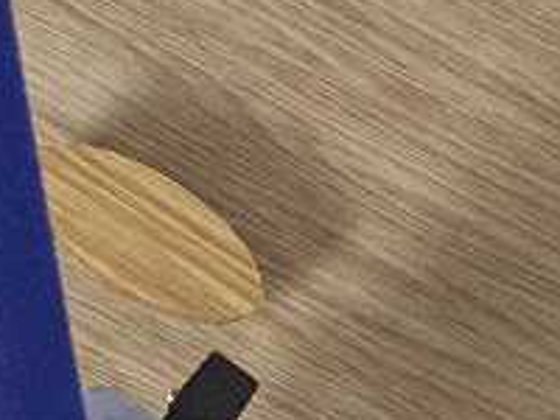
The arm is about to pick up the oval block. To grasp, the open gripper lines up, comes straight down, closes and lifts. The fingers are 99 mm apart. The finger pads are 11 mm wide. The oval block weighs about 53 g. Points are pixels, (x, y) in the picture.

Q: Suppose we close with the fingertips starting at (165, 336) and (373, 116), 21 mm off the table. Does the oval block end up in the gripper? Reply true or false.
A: false
